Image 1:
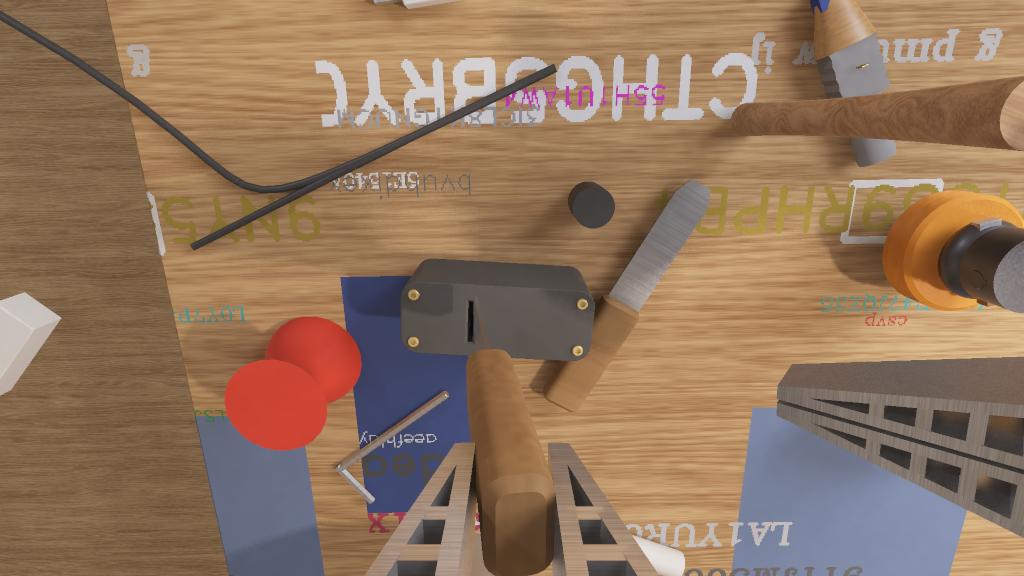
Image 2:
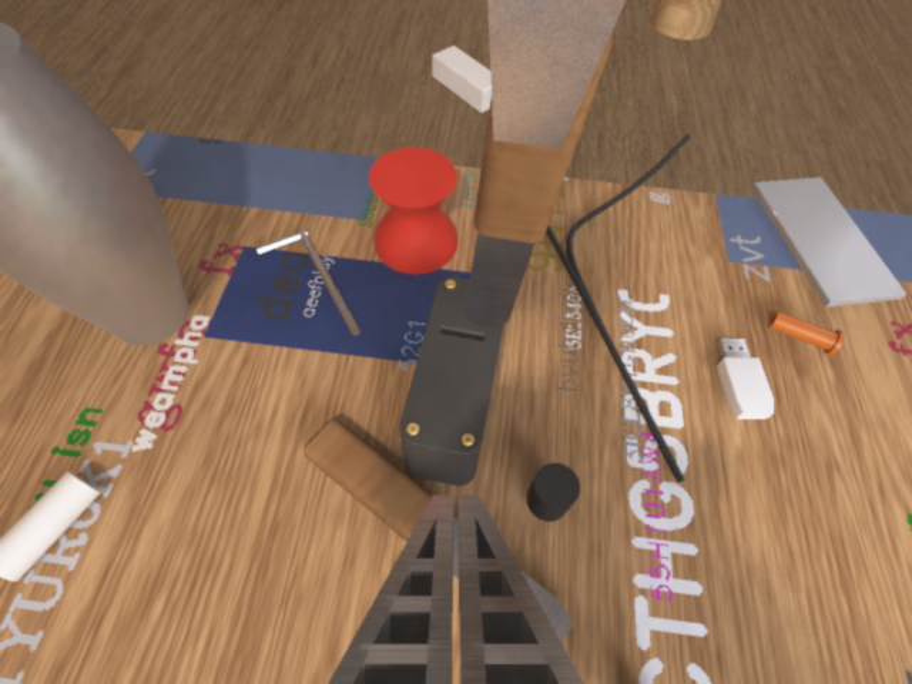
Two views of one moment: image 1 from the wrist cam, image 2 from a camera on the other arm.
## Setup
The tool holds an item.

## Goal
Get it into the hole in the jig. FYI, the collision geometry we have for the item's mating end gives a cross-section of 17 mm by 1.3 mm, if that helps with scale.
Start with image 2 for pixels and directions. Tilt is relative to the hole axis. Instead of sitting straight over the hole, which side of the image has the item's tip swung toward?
Left
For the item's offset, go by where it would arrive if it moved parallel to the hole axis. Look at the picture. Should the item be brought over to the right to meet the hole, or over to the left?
left
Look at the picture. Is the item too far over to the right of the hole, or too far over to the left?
right
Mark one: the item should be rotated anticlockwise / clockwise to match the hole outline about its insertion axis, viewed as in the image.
clockwise
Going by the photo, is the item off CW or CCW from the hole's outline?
It's off 3° CCW.
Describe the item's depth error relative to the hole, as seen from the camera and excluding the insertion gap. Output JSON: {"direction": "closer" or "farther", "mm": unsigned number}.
{"direction": "closer", "mm": 3.0}
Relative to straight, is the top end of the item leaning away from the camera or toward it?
It leans 7 degrees toward the camera.
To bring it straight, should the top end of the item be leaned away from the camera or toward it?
Lean it 7 degrees away from the camera.
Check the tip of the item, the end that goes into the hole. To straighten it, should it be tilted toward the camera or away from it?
Toward the camera
